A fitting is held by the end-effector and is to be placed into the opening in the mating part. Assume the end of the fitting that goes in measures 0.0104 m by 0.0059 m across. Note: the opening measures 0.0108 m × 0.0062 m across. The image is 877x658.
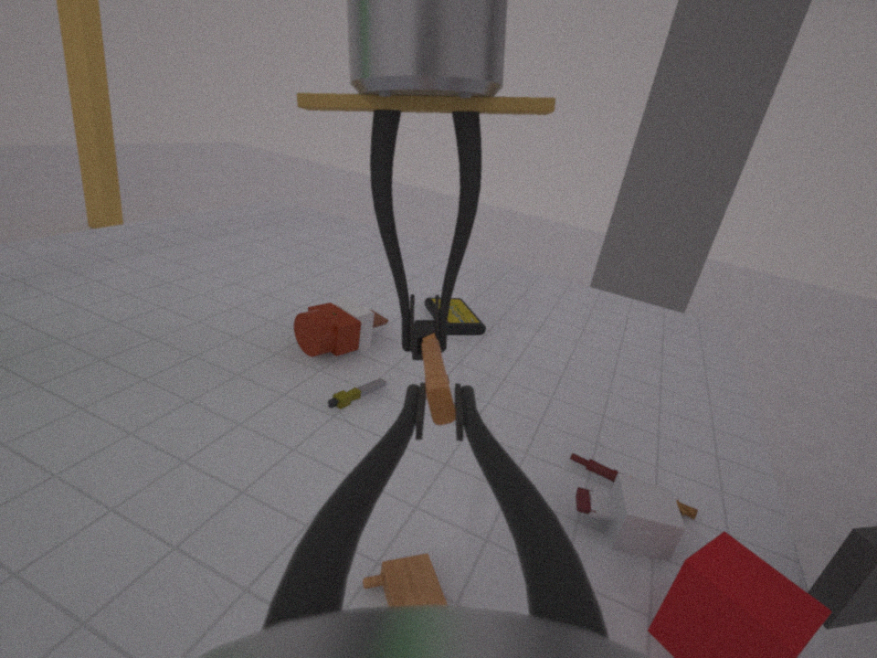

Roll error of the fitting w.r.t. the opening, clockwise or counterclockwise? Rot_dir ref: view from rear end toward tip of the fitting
Counterclockwise

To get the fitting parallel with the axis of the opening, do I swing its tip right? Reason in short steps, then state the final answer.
Tip at x=430, y=344
50 mm back along its center line: x=436, y=374
If it were straight, that would be at x=427, y=381
The difference has a component of 7.8 px right
At about 2.61 px/mm, that's 7.8 / 2.61 = 3.0 mm
Its rear end leans asin(3.0 / 50) = 3° that way, so its tip points left
Answer: Yes

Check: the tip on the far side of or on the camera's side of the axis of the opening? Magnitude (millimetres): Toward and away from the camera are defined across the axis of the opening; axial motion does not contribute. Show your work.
Tip at x=430, y=344, opening at x=423, y=345
Gap along the axis ≈ 9.2 mm
Pushed straight in, it lands at x=431, y=339
Its miss has a component of 7.5 px towards the camera
Scale that way ≈ 1.92 px/mm
Offset = 7.5 / 1.92 = 3.9 mm
Answer: Camera's side, 3.9 mm

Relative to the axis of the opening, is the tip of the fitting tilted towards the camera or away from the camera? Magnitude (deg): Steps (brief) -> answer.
Tip at x=430, y=344
50 mm back along its center line: x=436, y=374
If it were straight, that would be at x=427, y=381
The difference has a component of 7.7 px towards the camera
At about 2.46 px/mm, that's 7.7 / 2.46 = 3.1 mm
Its rear end leans asin(3.1 / 50) = 4° that way, so its tip points away from the camera
Answer: Away, 4°
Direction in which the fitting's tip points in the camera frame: [-0.05, -0.20, 0.98]
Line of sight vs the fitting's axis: 13°
